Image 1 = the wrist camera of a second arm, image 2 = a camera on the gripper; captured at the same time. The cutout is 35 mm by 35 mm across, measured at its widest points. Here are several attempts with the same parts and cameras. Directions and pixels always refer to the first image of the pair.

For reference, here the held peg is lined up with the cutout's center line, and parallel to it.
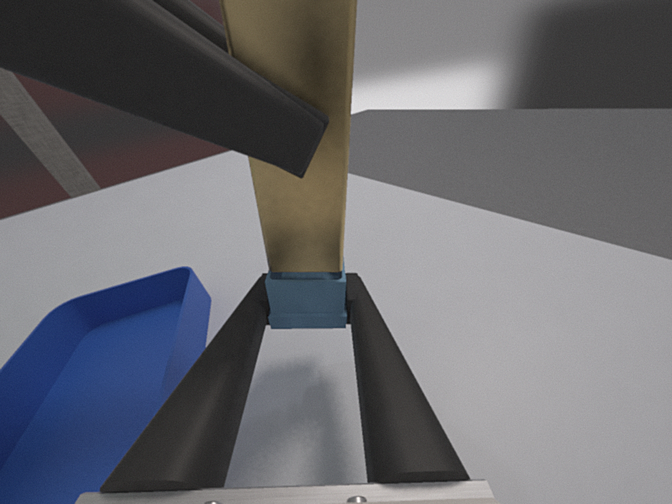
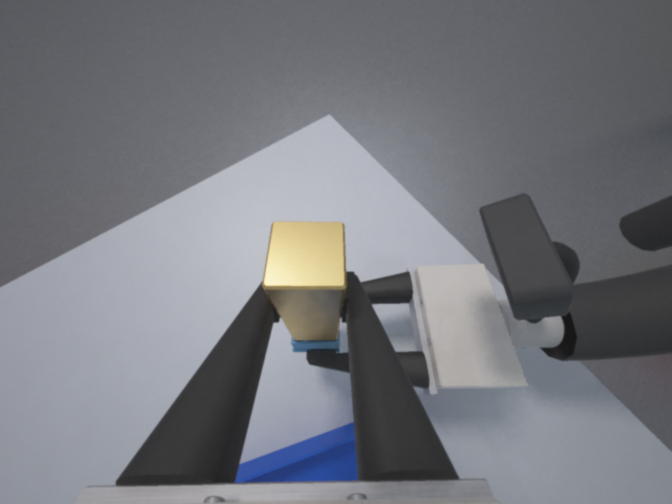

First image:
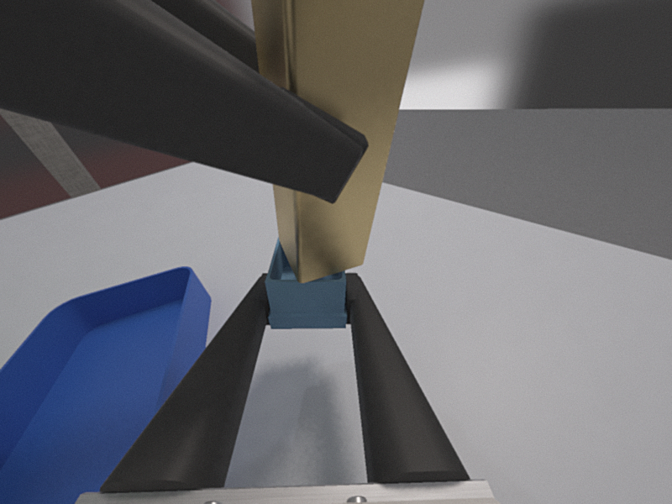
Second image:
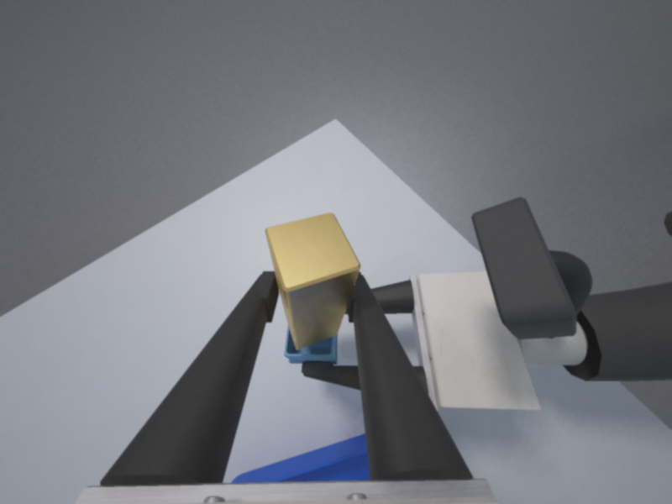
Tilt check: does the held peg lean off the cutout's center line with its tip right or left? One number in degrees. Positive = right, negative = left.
-2

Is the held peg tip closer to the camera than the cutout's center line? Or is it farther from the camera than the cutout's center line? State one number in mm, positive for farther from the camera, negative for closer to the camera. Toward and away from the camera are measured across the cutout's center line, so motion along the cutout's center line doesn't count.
-0.8

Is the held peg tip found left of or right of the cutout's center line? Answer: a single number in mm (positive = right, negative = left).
6.2

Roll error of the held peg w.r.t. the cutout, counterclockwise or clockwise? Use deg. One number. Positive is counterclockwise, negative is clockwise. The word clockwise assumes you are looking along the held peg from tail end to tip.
23

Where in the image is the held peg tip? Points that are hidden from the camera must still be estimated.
x=319, y=251

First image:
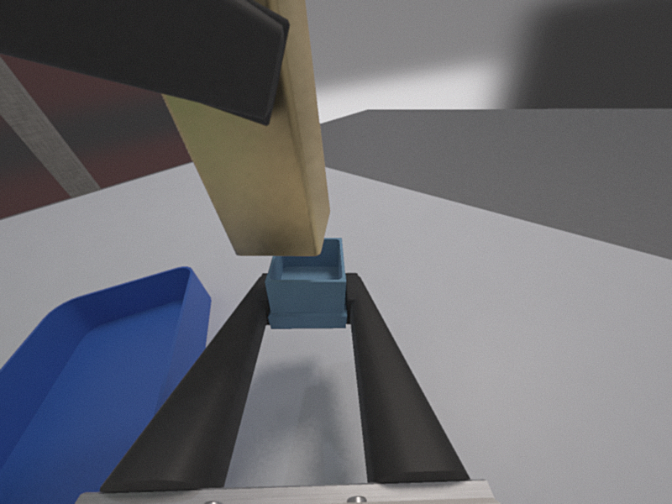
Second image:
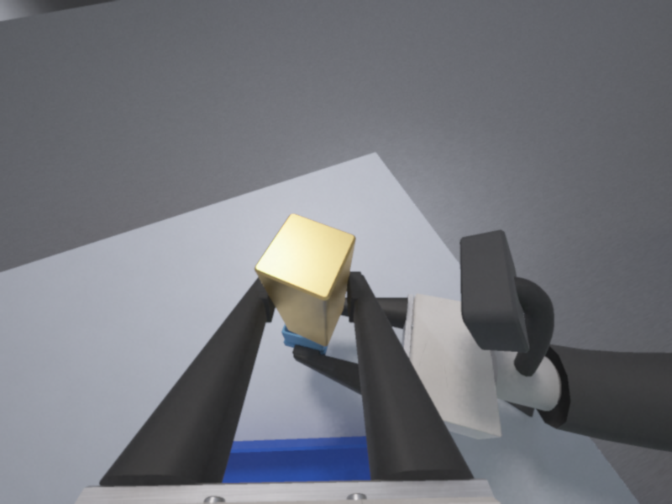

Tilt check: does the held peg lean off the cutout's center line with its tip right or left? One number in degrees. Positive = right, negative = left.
7

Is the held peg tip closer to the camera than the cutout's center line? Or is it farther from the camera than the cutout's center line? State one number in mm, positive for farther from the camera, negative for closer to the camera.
-9.4

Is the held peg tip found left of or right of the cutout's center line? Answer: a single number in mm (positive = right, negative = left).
-8.8

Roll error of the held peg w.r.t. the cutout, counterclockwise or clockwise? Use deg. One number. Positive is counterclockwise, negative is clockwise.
-8

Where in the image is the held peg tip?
x=287, y=232
